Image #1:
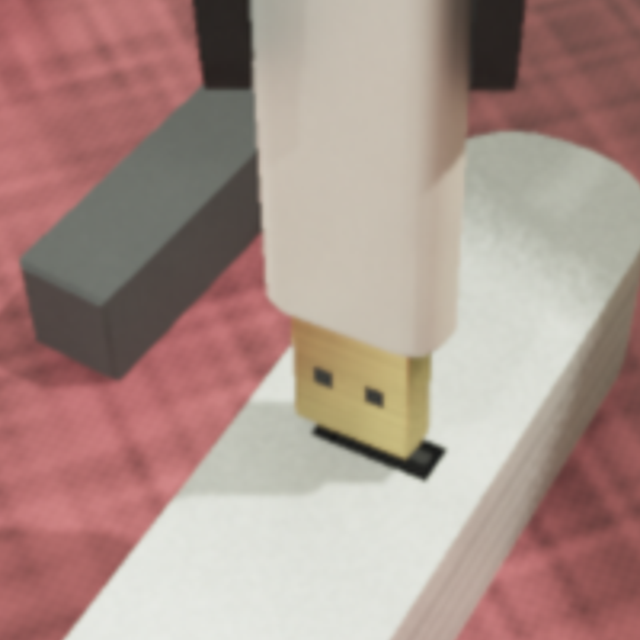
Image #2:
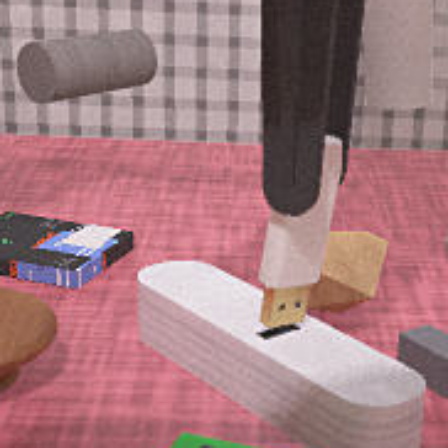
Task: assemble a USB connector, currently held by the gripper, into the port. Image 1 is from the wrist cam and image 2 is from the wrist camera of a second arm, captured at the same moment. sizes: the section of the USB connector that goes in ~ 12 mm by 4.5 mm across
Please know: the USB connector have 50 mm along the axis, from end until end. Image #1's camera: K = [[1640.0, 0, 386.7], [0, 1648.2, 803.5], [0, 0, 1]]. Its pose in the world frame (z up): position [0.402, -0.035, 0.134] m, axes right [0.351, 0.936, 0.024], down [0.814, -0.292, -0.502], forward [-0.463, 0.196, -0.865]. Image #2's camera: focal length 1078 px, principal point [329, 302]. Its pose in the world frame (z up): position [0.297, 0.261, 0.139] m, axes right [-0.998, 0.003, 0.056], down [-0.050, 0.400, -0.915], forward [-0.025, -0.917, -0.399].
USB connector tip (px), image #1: [362, 424]
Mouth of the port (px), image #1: [379, 441]
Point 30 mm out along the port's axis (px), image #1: [387, 172]
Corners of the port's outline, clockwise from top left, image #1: [333, 401], [449, 448], [426, 483], [309, 434]
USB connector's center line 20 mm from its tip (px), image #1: [360, 230]
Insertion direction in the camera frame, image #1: [-0.02, 0.50, 0.86]
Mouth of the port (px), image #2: [278, 331]
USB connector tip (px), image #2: [281, 321]
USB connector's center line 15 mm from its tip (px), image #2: [291, 270]
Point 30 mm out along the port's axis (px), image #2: [282, 223]
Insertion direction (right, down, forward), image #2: [-0.06, 0.92, 0.40]
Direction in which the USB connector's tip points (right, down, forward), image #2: [-0.19, 0.89, 0.42]
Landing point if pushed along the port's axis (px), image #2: [280, 328]
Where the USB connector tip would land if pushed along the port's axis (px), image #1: [361, 440]

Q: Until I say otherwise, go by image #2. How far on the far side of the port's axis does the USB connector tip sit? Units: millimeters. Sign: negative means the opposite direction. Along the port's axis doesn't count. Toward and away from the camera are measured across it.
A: 1.5

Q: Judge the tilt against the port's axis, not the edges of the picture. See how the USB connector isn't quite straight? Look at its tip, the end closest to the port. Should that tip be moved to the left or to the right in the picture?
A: Right

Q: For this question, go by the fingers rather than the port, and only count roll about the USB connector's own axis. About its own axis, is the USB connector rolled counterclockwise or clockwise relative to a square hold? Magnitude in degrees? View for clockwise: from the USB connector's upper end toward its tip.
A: 31.2° clockwise

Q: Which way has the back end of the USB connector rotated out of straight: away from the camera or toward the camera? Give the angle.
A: Toward the camera, 2.0°

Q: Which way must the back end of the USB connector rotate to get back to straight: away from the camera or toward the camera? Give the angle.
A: Away from the camera, 2.0°

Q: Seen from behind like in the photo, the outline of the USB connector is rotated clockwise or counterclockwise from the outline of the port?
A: clockwise

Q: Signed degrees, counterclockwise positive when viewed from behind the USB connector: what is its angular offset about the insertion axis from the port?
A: -3.1
